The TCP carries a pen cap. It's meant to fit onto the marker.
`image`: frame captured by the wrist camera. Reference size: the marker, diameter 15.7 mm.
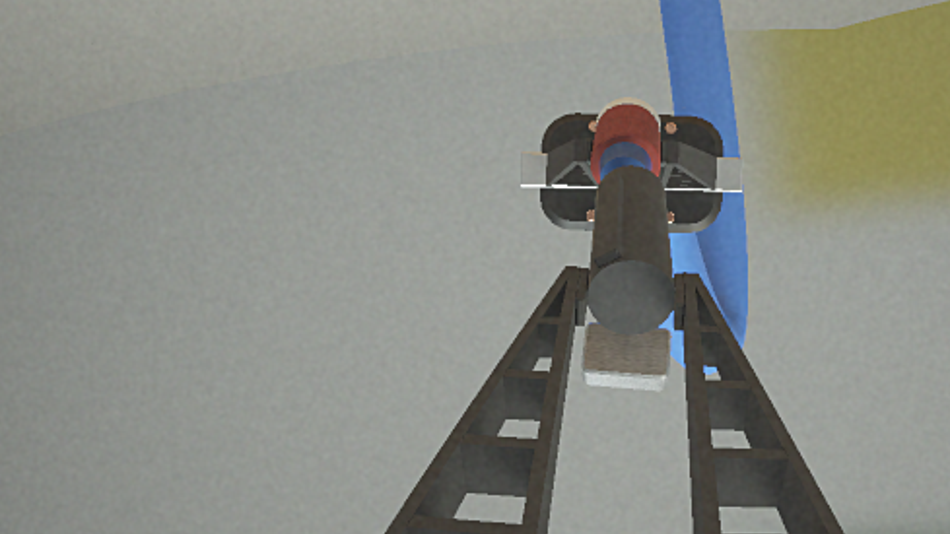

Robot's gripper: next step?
Swing the pen cap's tail end 4° away from the camera, pivoting on its leading end. Shift the pen cap 2.1 mm left. Then push it straight on.
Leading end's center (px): (630, 196)
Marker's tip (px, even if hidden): (623, 187)
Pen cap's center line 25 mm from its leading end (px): (630, 239)
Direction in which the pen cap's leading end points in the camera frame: [-0.03, -0.56, 0.83]
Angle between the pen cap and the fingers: 2°
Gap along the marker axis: 5.1 mm
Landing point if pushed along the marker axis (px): (631, 188)
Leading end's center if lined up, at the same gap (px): (623, 196)
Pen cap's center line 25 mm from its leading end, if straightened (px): (628, 244)
